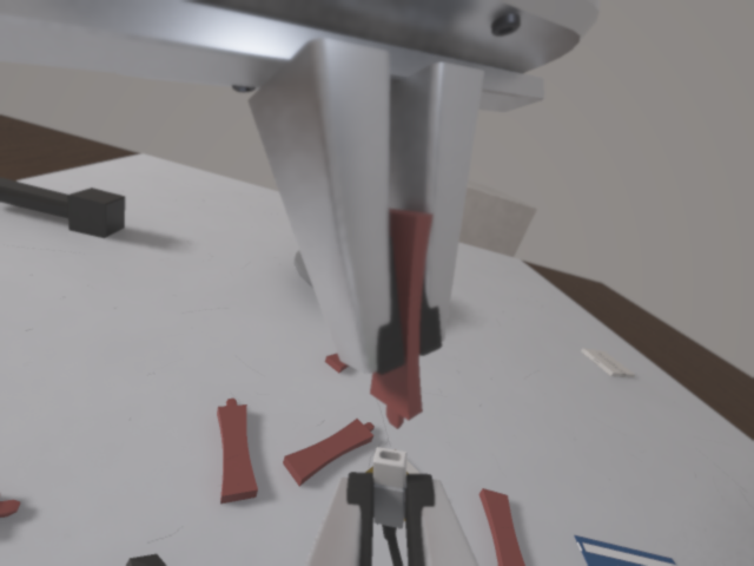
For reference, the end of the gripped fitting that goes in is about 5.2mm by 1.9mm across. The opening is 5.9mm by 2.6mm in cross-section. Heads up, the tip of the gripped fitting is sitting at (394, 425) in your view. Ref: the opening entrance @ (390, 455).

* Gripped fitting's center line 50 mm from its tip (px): (399, 223)
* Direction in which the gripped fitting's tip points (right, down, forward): [-0.01, 0.95, 0.32]
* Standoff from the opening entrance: 10.9 mm
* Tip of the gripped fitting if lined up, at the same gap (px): (390, 422)
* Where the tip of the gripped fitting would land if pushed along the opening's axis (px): (394, 458)
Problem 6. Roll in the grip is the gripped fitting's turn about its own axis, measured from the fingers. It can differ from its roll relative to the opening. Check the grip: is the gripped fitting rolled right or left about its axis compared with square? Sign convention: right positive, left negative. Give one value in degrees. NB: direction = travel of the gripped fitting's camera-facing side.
5
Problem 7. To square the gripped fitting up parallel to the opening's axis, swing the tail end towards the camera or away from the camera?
Towards
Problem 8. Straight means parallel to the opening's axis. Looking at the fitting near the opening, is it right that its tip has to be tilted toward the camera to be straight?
No
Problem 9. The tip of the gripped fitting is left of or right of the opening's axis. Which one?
Right
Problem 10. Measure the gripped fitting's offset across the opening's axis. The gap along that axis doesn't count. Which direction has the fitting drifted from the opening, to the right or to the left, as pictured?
It has drifted to the right.
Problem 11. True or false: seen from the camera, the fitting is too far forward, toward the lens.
True
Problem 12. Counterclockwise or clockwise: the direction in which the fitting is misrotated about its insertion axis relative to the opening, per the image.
clockwise
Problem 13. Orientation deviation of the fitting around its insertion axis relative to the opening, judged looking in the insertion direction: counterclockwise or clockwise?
clockwise
